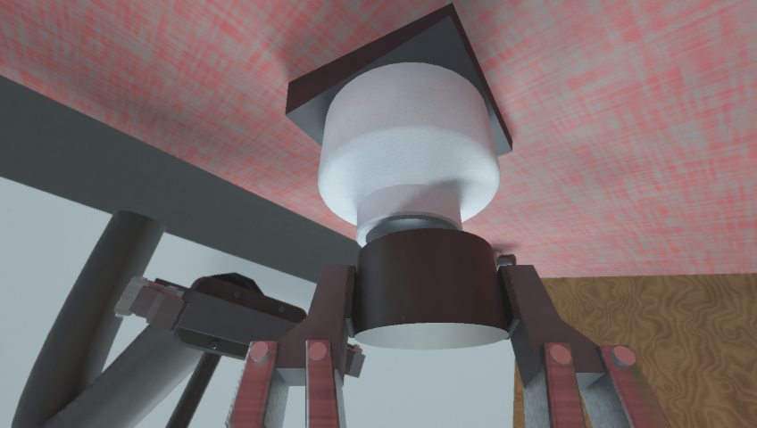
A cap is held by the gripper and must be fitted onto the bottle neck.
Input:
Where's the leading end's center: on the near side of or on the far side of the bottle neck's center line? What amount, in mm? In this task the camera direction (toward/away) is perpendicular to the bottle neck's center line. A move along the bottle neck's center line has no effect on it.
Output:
near side, 5.3 mm
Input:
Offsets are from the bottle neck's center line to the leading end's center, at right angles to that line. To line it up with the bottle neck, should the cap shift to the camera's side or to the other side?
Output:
the other side
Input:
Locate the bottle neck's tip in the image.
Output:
(408, 240)
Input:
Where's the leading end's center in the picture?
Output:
(423, 258)
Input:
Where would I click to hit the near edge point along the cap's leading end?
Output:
(423, 227)
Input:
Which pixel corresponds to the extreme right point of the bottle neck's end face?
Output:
(460, 238)
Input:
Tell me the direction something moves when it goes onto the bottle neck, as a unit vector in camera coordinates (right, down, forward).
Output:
[0.02, -0.86, 0.51]
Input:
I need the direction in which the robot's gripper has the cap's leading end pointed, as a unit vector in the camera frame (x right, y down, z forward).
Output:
[0.01, -0.86, 0.51]
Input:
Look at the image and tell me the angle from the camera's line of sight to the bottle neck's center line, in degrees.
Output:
64 deg
